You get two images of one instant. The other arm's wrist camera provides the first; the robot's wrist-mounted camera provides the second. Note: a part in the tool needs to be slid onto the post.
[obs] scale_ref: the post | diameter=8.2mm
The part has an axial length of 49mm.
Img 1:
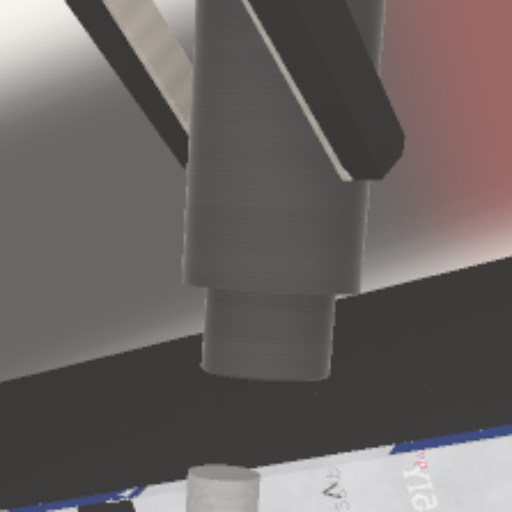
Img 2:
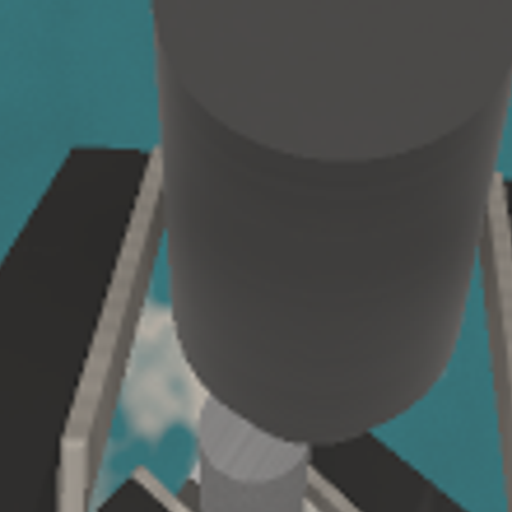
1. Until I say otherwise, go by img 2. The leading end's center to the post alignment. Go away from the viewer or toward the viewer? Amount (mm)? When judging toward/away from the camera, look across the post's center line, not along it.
Toward, 2 mm
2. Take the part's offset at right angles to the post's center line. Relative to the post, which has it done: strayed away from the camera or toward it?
away
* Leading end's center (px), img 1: (265, 372)
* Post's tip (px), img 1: (224, 472)
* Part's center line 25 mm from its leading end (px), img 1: (281, 132)
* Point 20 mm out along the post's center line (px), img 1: (235, 293)
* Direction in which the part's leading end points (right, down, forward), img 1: [-0.05, 0.97, 0.25]
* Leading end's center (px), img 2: (313, 348)
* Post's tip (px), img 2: (254, 427)
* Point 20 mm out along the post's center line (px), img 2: (256, 323)
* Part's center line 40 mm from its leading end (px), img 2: (333, 77)
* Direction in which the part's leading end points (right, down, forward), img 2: [-0.02, 0.51, 0.86]
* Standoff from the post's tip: 12 mm
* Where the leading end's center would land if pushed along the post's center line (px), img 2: (308, 408)
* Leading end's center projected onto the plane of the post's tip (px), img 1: (257, 478)
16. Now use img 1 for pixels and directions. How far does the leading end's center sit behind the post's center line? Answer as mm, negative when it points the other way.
-2
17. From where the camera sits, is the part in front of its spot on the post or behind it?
in front
